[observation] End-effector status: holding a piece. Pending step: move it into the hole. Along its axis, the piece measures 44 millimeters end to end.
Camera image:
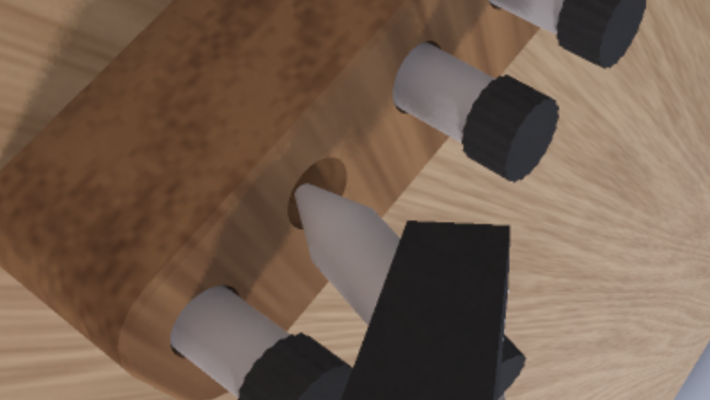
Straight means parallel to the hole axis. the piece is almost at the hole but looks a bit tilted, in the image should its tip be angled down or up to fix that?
its tip should be angled down.

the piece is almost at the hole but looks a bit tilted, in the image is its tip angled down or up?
its tip is angled up.

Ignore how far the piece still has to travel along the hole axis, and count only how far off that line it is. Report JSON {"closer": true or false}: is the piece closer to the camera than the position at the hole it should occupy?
{"closer": true}
